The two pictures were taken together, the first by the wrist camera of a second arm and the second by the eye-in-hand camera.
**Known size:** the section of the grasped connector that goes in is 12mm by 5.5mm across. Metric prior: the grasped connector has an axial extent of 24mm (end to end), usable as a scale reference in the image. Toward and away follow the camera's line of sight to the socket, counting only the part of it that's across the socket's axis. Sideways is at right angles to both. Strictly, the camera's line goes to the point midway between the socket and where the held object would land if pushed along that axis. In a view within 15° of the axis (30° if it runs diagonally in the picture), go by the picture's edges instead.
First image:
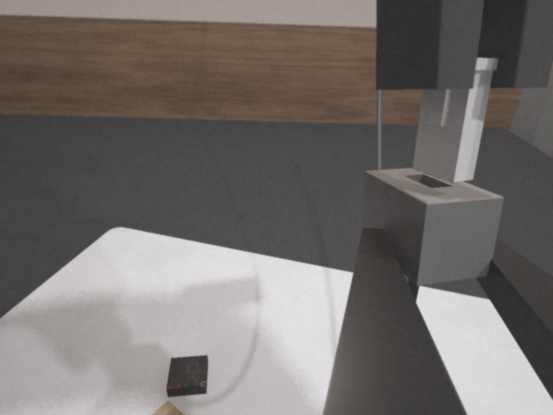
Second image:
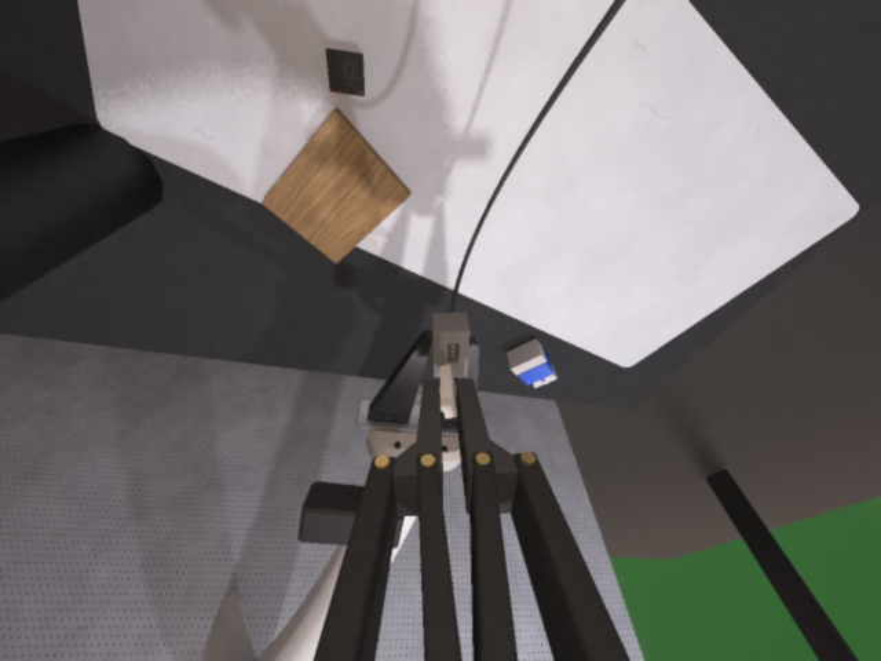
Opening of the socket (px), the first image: (427, 180)
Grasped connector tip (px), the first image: (441, 174)
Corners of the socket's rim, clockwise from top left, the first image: (403, 175), (423, 174), (453, 186), (430, 188)
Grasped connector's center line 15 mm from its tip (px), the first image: (452, 105)
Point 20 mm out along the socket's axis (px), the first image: (437, 97)
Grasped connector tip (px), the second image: (446, 373)
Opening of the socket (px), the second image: (453, 353)
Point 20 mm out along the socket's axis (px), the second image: (455, 378)
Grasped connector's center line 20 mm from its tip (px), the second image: (448, 401)
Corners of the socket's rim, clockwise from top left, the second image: (447, 343), (459, 343), (458, 362), (447, 362)
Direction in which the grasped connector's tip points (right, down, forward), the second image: [-0.03, -0.56, 0.83]
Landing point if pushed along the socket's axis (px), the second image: (446, 368)
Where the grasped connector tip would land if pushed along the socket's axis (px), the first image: (438, 192)
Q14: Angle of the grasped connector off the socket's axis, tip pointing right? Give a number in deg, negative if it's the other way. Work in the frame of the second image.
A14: 0
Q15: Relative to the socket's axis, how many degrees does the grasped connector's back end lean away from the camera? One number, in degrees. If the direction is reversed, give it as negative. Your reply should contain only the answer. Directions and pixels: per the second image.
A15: +2
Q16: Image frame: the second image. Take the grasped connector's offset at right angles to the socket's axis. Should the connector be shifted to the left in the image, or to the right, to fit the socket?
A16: It should be shifted to the right.
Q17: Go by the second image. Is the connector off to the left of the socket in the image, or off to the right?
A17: It's off to the left.
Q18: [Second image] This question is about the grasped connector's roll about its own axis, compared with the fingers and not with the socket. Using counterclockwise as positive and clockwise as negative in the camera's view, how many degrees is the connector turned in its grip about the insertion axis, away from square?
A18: +11°
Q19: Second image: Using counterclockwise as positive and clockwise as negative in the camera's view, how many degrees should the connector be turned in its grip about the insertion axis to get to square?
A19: -11°
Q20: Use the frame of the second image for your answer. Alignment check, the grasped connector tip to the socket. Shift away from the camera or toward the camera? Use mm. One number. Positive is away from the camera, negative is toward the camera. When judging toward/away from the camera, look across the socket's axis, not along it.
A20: -10
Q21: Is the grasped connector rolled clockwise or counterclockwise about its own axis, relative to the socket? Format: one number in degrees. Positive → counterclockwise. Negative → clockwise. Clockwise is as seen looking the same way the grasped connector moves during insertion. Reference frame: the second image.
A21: +11
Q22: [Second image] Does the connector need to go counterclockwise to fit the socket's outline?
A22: No
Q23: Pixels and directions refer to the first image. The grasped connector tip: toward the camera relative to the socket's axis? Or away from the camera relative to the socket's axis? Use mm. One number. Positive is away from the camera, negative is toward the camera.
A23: -10
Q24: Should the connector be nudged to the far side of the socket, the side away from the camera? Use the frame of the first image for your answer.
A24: Yes
